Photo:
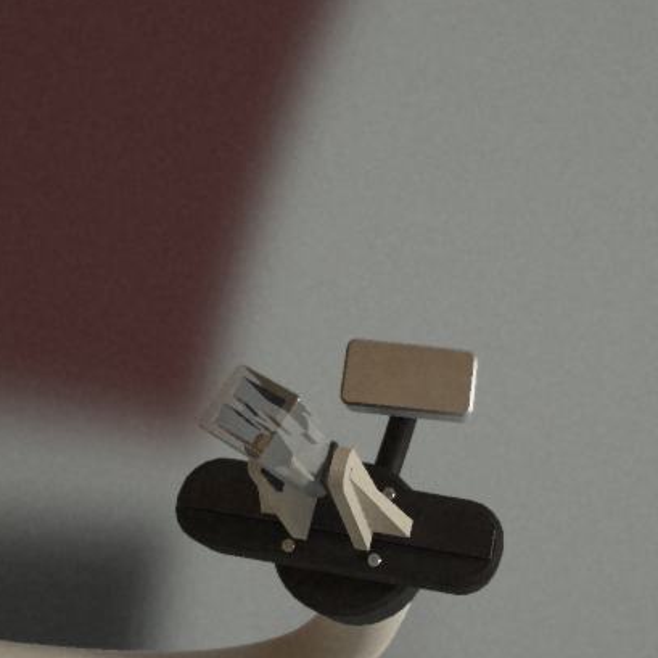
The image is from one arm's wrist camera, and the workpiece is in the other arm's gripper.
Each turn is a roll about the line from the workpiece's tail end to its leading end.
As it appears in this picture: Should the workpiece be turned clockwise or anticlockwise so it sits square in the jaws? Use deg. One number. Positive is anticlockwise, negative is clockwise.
19

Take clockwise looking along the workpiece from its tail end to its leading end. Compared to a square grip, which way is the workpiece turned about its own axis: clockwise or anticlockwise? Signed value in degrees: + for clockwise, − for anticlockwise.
-19

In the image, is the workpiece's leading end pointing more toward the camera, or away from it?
toward

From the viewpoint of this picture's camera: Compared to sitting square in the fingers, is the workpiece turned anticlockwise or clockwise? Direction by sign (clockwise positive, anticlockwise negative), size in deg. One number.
19
